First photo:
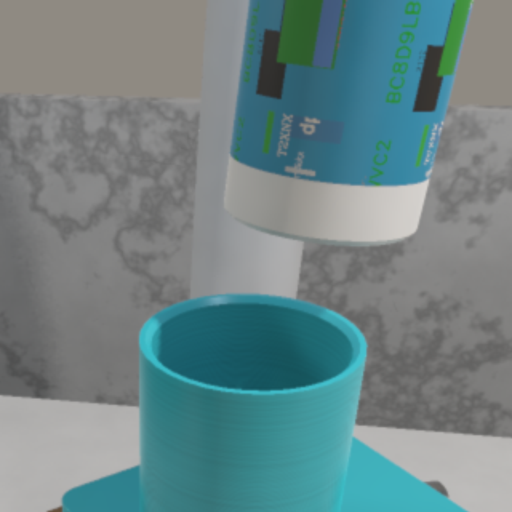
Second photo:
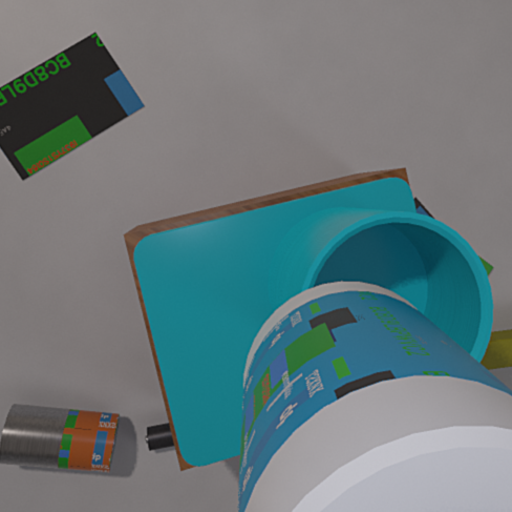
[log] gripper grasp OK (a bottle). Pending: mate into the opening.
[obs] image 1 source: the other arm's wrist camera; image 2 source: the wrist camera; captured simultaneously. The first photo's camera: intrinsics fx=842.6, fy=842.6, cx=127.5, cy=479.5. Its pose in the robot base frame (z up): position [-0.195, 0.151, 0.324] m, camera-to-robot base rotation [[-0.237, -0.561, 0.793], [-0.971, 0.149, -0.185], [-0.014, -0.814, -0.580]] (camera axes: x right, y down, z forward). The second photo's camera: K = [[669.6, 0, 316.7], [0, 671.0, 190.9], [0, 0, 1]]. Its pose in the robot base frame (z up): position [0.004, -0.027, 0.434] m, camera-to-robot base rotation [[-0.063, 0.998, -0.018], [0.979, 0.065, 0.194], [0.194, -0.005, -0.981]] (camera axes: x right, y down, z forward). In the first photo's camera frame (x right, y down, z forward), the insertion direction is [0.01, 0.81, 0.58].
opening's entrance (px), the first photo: (251, 338)
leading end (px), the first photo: (317, 219)
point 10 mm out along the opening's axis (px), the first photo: (253, 310)
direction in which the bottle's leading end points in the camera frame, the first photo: [-0.07, 0.85, 0.52]
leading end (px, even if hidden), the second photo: (345, 381)
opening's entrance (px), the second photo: (398, 313)
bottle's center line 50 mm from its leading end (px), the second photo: (374, 447)
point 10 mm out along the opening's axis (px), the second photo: (407, 318)
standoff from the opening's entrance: 31.9 mm
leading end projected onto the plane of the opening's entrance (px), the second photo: (324, 356)
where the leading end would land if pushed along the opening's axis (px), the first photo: (307, 309)

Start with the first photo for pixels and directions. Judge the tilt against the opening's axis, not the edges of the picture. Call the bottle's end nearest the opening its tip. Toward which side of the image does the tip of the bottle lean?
Left

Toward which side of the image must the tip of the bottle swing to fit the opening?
Right

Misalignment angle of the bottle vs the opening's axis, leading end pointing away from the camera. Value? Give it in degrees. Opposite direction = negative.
-5

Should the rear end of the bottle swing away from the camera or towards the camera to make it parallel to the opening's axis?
towards

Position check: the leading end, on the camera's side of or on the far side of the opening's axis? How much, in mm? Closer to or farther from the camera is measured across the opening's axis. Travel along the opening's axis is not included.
far side, 25.9 mm

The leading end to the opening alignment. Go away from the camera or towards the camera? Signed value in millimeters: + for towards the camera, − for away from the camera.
25.9
